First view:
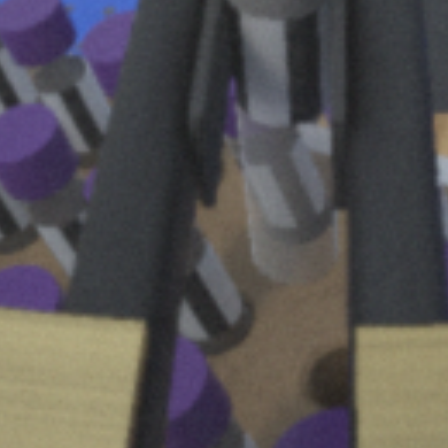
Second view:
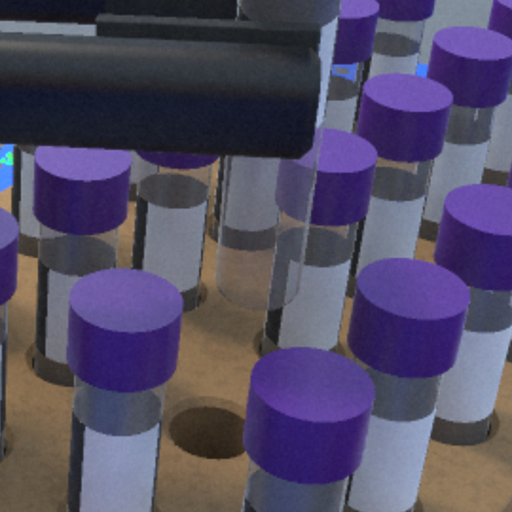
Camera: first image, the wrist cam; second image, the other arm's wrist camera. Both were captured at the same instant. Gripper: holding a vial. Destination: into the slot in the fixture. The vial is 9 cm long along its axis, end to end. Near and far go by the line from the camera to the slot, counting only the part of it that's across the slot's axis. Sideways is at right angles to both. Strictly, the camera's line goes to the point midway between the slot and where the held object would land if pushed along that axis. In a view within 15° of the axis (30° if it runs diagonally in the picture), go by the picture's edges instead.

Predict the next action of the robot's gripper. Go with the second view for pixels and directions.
Swing the vial's upper end 14.8° away from the viewer, pivoting on its bottom. Move the vial 5.3 mm to the left. Then slide it straight in.
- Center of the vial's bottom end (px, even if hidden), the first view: (295, 254)
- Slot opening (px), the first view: (345, 374)
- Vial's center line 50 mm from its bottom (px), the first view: (283, 65)
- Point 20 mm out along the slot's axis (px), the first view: (318, 322)
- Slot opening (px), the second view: (211, 426)
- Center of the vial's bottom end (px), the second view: (257, 282)
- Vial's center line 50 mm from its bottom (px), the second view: (280, 80)
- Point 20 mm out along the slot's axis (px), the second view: (221, 347)
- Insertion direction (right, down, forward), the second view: [-0.03, 0.85, 0.52]
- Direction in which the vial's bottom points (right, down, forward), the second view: [0.03, 0.70, 0.72]
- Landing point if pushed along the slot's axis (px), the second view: (237, 430)
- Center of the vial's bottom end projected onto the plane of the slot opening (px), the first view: (346, 354)
